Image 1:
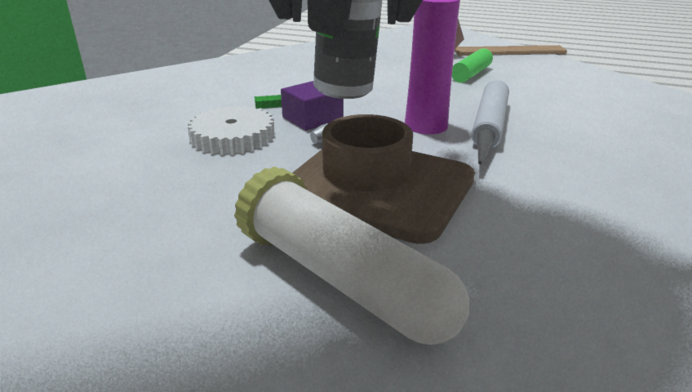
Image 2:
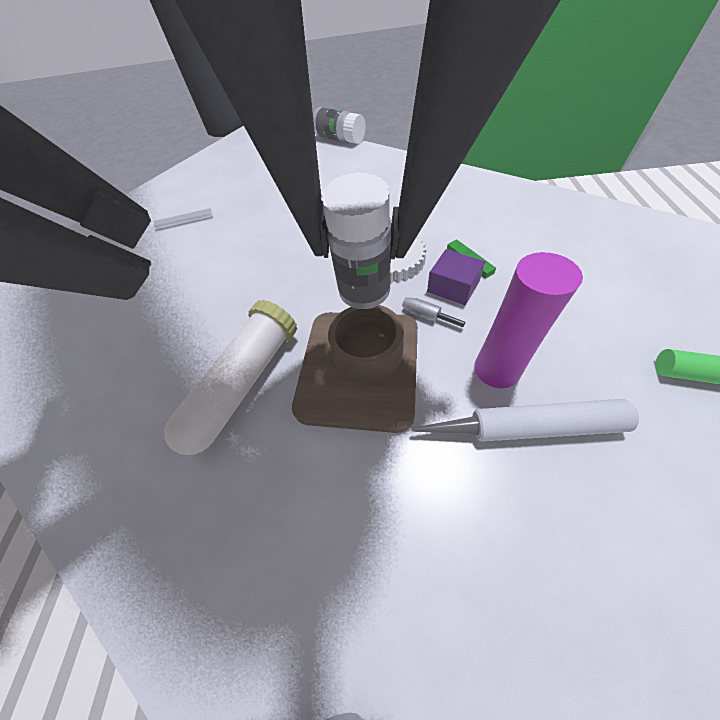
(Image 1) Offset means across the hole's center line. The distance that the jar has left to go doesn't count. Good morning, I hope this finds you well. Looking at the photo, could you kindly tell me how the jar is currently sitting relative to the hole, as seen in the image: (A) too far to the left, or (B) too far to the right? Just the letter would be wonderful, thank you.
A
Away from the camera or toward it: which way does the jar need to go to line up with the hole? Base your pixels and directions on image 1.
toward
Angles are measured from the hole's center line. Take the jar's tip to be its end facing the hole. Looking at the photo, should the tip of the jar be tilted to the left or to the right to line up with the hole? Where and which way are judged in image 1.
To the right.
